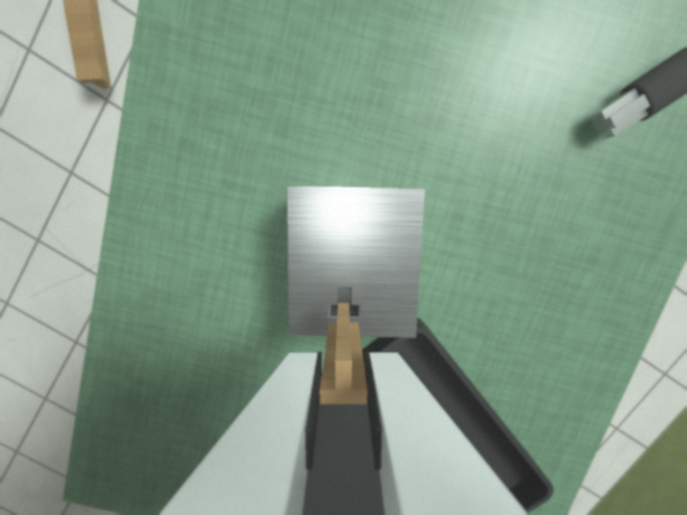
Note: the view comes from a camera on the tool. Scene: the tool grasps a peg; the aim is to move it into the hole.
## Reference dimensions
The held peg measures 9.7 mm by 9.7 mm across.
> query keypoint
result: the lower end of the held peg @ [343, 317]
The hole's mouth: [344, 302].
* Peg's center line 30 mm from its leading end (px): [343, 363]
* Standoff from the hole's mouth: 14 mm
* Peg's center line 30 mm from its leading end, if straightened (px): [343, 363]
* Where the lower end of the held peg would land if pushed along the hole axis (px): [343, 304]
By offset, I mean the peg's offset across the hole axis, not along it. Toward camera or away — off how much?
1 mm away from the camera.
